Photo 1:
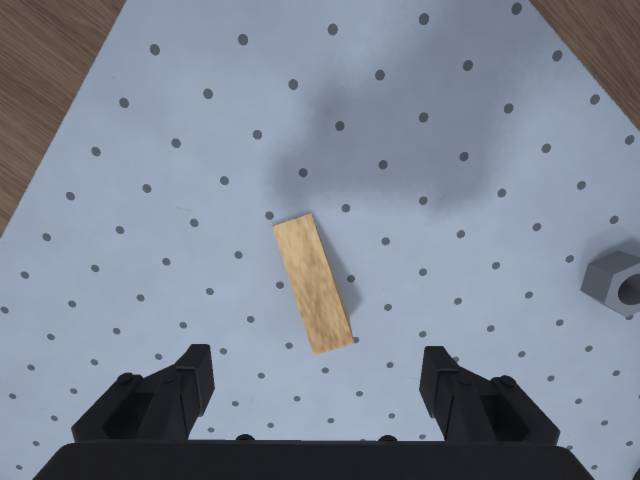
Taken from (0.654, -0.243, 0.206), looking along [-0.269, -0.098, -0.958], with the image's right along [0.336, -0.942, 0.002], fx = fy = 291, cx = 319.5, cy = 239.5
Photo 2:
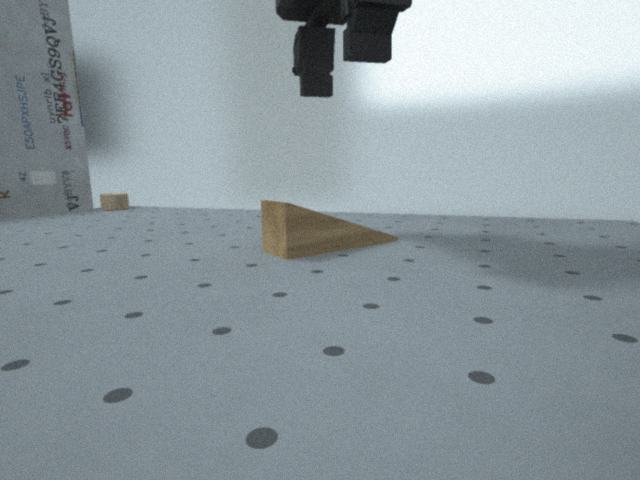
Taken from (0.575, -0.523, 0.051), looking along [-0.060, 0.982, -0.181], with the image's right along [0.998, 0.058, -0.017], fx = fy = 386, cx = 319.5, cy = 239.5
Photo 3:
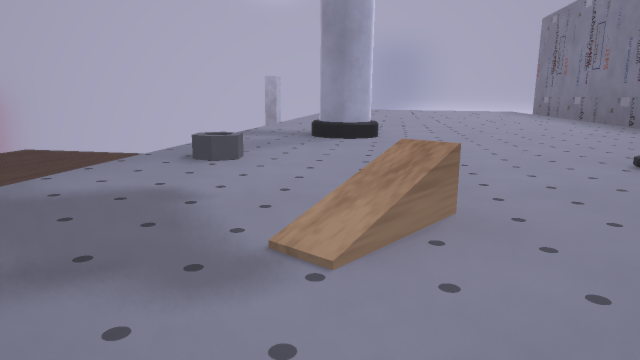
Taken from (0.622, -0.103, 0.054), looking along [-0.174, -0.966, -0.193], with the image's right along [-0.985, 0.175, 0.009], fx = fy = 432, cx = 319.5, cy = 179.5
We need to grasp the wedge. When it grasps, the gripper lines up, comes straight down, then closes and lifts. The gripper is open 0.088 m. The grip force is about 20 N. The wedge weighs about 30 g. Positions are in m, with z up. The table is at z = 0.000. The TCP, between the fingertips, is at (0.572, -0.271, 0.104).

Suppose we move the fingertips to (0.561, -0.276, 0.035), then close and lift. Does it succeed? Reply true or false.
false

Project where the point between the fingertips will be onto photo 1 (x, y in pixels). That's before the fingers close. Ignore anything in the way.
(319, 309)

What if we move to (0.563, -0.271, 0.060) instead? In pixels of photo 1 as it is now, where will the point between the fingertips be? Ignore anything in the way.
(312, 326)

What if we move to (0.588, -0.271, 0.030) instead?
(326, 268)

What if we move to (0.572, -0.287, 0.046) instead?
(342, 309)
